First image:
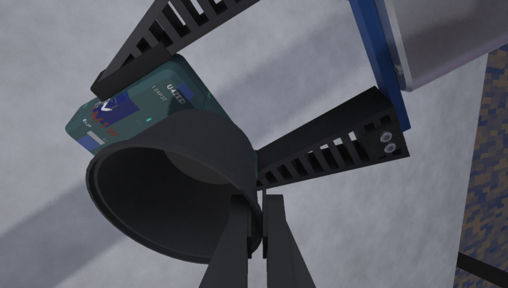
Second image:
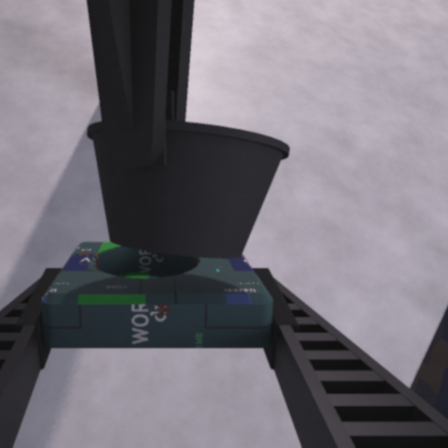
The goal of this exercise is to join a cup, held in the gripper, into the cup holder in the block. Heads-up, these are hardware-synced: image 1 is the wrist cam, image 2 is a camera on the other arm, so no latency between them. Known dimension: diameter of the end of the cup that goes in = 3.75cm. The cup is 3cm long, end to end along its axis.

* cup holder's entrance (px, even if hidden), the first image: (164,167)
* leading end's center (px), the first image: (206,150)
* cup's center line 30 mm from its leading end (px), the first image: (173,213)
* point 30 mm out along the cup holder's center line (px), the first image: (147,222)
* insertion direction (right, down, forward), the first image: [0.00, -0.66, 0.75]
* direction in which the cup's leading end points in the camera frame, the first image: [0.21, -0.63, 0.74]
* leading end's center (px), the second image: (175,247)
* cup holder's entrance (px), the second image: (145,258)
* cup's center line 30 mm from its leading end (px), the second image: (186,142)
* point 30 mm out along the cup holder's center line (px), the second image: (145,177)
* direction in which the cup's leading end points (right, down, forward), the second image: [-0.11, 0.99, 0.00]
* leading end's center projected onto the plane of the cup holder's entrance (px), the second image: (174,293)
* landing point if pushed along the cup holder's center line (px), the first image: (210,127)
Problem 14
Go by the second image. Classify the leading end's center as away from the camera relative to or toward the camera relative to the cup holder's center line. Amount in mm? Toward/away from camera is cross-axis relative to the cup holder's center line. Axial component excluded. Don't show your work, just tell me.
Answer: toward, 32 mm
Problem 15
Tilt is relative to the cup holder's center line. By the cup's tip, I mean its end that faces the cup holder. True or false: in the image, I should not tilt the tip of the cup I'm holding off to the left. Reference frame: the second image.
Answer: True
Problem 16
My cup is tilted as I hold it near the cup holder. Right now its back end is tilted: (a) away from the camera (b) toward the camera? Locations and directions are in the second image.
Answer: a
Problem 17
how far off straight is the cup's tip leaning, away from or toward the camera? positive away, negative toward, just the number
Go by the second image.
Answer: -10°
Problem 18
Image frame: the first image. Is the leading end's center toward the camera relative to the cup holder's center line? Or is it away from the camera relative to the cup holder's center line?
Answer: toward
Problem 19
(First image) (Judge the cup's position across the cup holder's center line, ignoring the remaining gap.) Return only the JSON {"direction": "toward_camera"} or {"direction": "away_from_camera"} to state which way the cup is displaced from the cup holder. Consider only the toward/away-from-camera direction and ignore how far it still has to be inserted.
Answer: {"direction": "toward_camera"}
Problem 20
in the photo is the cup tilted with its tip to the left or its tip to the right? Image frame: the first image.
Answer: right
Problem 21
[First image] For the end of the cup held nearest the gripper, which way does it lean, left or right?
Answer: left
